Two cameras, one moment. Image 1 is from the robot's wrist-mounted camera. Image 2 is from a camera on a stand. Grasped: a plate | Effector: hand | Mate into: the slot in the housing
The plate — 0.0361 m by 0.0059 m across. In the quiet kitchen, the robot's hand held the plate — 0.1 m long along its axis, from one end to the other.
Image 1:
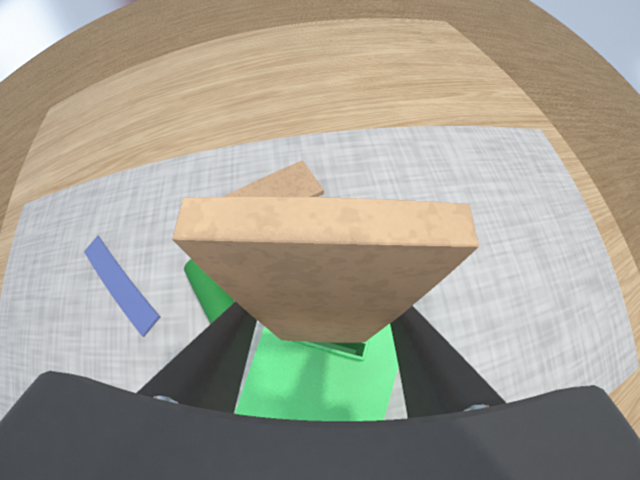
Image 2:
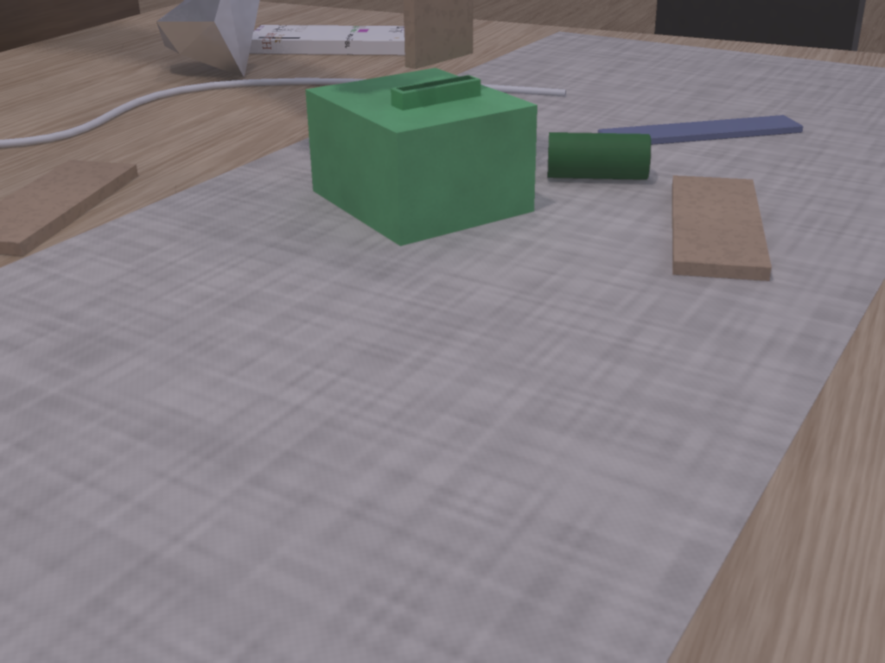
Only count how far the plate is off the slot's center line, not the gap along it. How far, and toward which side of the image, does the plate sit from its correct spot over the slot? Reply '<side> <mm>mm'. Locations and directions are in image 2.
right 1.6mm
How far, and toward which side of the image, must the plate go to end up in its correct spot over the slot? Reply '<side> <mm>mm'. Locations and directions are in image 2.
left 1.6mm
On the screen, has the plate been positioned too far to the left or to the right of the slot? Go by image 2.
It has been positioned too far to the right.
